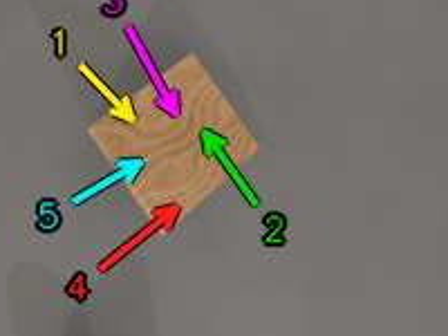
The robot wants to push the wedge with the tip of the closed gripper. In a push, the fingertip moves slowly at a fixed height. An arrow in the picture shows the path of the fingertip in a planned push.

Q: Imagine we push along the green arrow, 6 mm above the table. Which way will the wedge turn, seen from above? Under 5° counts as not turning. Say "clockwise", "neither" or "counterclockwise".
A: counterclockwise

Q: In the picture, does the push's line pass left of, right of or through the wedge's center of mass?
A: Right of it

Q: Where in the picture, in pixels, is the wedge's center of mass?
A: (162, 148)

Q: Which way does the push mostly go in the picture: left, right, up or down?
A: up

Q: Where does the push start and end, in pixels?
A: From (255, 203) to (205, 133)
